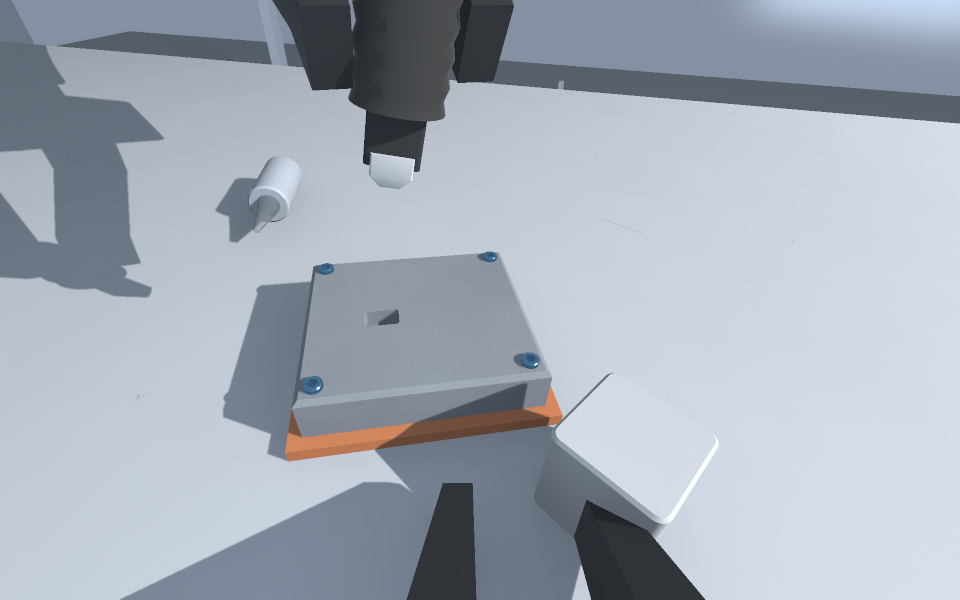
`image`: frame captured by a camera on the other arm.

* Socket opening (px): (381, 317)
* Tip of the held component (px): (389, 185)
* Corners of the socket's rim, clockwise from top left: (364, 312), (398, 309), (399, 323), (364, 326)
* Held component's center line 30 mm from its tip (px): (404, 46)
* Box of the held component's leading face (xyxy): [378, 181, 400, 189]
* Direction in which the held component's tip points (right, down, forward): [-0.21, 0.77, 0.61]
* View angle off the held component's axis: 65 deg
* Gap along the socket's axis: 51.1 mm
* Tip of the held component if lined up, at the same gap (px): (363, 170)
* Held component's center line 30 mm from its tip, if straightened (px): (377, 43)
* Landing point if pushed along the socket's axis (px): (402, 336)
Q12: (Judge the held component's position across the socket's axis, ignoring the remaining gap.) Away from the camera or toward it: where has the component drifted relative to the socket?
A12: Toward it
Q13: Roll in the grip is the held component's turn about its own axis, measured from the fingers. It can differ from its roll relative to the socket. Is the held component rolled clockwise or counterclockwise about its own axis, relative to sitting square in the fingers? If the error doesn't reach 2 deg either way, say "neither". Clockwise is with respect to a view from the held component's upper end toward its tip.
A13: Clockwise
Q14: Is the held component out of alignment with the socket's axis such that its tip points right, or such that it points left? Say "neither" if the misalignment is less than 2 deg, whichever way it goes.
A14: Left
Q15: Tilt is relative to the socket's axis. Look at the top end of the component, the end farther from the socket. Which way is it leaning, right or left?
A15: Right
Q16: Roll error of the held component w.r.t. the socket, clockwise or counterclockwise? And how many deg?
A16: Clockwise, 2 deg
